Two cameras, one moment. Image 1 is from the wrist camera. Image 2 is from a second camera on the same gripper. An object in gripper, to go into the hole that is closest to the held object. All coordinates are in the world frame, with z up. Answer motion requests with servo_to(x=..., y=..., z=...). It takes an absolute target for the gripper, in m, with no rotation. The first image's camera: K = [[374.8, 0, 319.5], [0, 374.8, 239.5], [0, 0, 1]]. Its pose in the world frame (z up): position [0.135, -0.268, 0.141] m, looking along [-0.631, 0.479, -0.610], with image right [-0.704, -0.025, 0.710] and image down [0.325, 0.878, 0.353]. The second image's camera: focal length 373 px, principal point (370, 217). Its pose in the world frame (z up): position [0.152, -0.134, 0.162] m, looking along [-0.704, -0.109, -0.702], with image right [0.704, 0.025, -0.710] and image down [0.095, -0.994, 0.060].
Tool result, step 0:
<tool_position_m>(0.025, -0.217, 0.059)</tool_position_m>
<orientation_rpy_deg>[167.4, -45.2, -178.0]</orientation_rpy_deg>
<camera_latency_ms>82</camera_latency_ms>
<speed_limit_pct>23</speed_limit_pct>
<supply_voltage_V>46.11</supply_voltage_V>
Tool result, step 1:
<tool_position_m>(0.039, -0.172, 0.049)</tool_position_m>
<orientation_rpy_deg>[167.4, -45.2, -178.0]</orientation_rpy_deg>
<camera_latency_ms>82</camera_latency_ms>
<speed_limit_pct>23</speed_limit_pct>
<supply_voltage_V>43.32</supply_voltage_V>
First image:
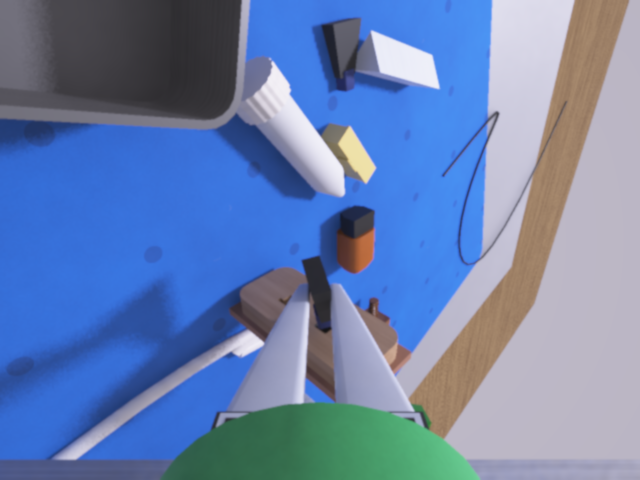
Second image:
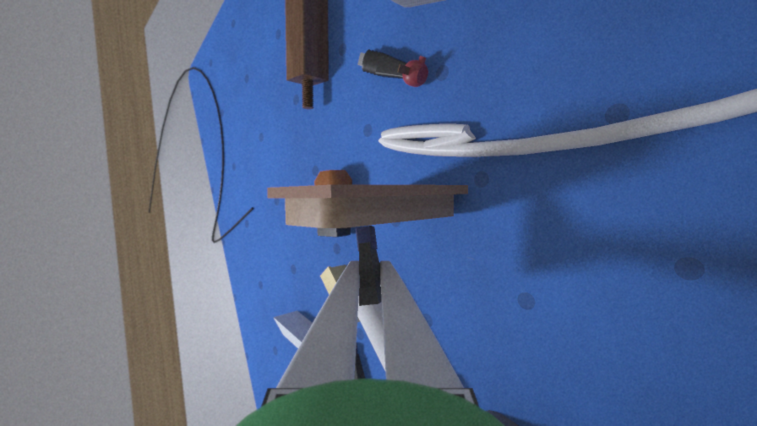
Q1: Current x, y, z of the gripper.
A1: (0.039, -0.172, 0.049)
